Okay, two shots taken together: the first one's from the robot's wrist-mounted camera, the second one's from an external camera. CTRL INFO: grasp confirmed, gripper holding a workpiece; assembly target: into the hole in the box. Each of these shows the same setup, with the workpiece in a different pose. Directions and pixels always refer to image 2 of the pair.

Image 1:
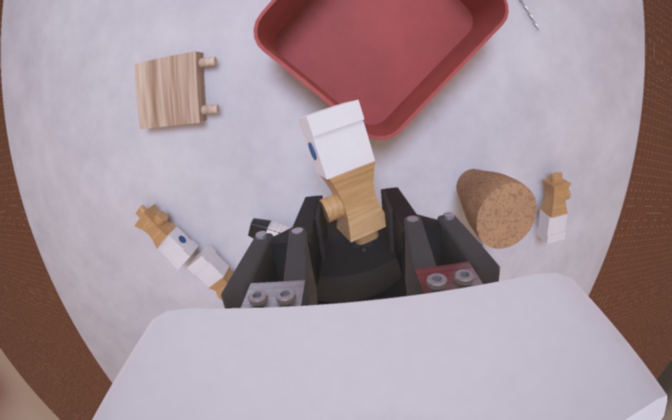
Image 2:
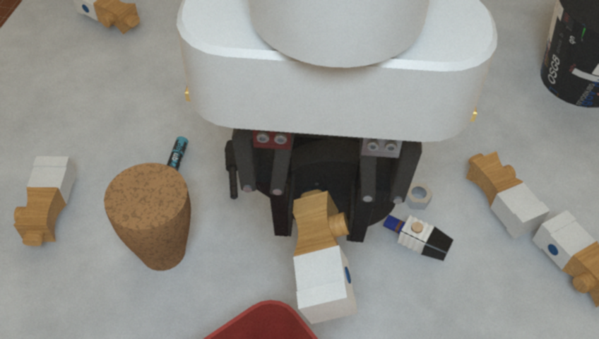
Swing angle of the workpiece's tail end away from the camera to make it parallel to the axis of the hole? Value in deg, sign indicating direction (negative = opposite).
-1

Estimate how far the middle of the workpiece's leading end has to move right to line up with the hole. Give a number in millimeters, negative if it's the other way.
2.5

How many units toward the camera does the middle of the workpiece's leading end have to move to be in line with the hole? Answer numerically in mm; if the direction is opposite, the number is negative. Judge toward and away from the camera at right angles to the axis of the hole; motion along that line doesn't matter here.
-0.4

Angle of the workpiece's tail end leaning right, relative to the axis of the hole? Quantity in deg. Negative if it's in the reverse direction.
11

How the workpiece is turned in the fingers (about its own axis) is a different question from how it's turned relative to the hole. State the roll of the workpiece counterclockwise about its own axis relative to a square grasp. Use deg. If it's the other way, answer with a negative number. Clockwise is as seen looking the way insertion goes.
19

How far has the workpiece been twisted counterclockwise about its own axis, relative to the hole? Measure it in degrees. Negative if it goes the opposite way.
19

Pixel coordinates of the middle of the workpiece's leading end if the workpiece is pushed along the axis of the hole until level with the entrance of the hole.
(311, 191)

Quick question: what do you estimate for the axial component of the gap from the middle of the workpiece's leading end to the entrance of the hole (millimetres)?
2.1

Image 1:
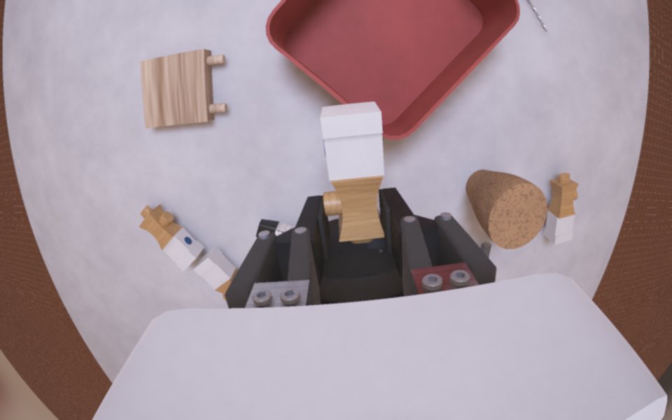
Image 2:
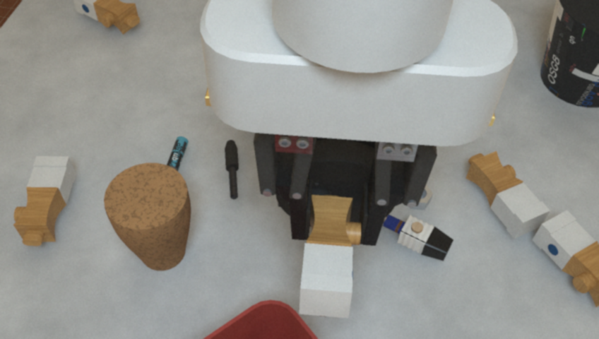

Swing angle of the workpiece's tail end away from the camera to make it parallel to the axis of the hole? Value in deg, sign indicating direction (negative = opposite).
8

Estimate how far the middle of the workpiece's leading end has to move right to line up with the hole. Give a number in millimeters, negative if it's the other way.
-9.0

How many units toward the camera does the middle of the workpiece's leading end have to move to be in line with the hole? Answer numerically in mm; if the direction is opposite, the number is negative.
5.1

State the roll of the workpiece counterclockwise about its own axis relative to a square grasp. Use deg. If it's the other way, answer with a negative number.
0

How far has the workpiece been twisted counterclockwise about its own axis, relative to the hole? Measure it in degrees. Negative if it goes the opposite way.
0

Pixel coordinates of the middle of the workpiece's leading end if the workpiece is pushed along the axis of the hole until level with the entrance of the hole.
(331, 198)

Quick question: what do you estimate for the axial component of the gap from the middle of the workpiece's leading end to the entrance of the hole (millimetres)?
0.9

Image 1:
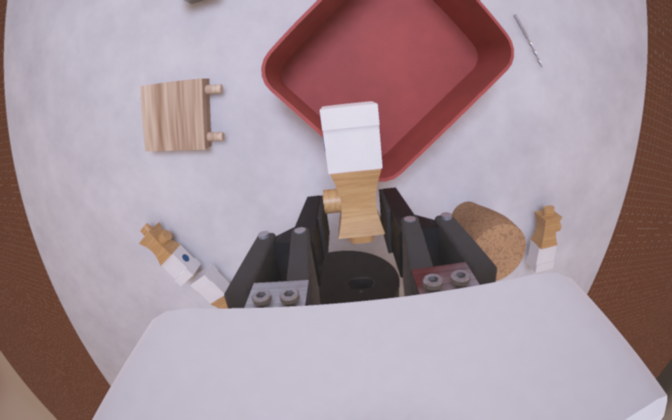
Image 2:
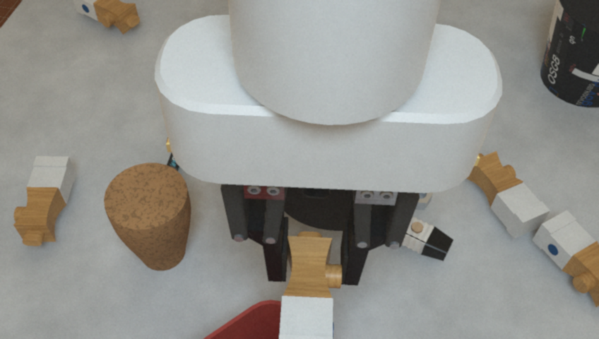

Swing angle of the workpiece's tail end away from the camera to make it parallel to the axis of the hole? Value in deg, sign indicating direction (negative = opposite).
0

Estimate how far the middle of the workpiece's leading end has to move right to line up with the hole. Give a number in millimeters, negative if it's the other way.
1.8

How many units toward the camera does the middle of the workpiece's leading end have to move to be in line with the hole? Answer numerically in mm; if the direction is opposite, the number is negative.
-0.8

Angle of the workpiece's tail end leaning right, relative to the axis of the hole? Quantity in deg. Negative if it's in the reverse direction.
2

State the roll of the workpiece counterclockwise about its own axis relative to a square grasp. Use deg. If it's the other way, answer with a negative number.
0

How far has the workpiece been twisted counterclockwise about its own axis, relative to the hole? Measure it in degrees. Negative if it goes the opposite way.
0

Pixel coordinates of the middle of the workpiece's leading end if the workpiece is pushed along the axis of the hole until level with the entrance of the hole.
(313, 191)

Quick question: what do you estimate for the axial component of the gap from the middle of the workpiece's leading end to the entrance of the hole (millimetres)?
30.2
